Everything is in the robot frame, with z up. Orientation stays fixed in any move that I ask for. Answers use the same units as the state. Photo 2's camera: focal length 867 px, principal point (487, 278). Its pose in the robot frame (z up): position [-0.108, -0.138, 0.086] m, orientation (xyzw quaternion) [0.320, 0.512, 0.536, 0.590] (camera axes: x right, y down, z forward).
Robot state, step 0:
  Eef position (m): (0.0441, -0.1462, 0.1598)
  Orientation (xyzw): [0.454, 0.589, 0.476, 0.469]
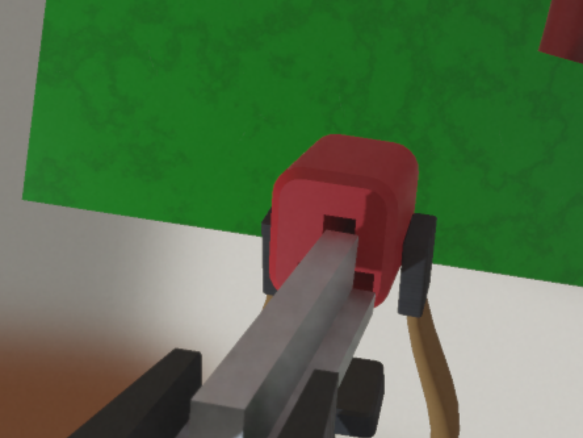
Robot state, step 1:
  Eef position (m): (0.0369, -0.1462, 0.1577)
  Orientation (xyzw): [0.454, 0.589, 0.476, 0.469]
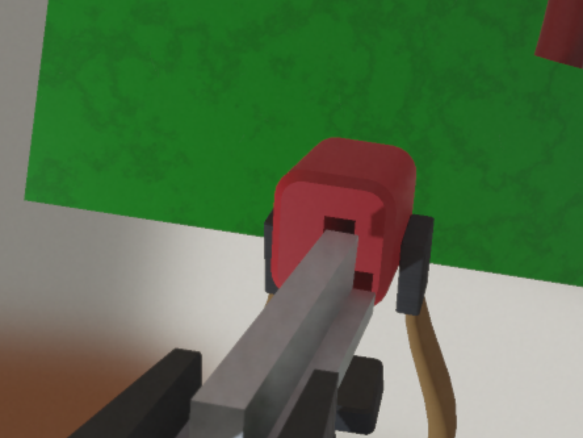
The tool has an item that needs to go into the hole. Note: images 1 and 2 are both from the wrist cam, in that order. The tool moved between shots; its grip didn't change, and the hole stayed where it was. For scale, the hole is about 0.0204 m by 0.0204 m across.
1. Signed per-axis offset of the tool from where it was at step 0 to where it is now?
(-0.0072, 0.0000, -0.0021)

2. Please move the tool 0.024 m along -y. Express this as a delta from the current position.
(0.0000, -0.0240, 0.0000)
